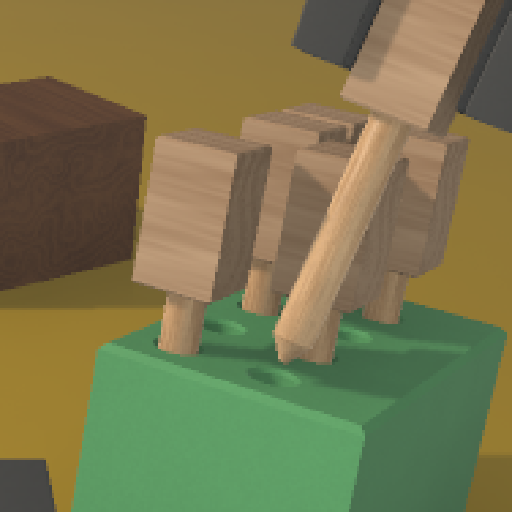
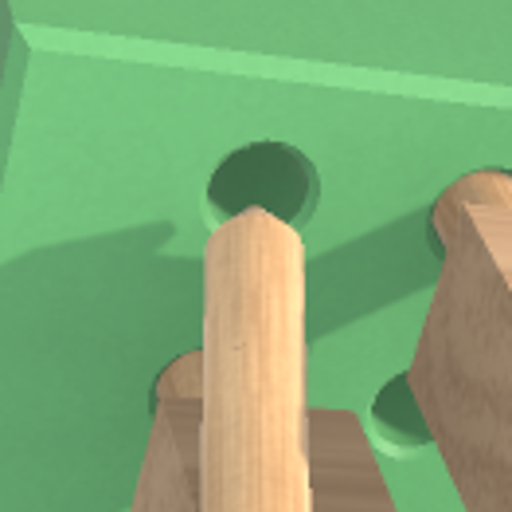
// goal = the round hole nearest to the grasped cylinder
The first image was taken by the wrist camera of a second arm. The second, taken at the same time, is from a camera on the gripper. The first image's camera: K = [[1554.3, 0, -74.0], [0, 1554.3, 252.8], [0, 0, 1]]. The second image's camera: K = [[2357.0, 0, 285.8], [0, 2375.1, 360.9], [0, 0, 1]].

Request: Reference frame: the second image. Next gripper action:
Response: Tilt the grasped cylinder's tail end 14° right and 5° to the near side, pivoting on its tip. Shift the grasped cylinder 0.9 mm right and 0.7 mm to the far side. Then push it straight in.

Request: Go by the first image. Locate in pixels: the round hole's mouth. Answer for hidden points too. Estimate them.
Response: [273, 376]

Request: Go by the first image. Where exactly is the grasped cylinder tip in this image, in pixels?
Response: [282, 361]

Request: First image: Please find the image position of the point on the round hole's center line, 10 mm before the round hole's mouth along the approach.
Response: [284, 320]

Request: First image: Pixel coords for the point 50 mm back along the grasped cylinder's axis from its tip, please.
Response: [408, 83]

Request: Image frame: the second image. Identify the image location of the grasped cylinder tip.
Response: [254, 214]

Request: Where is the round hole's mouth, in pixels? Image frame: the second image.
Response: [260, 195]

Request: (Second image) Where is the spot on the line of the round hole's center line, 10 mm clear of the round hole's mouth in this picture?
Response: [289, 267]

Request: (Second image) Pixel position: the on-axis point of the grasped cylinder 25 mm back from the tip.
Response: [255, 465]

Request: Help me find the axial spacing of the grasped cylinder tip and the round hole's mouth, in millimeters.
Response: 3.1 mm

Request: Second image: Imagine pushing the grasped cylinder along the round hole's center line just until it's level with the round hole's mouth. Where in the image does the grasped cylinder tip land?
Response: [245, 193]

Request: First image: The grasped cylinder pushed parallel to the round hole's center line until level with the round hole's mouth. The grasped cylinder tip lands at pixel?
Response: [279, 378]
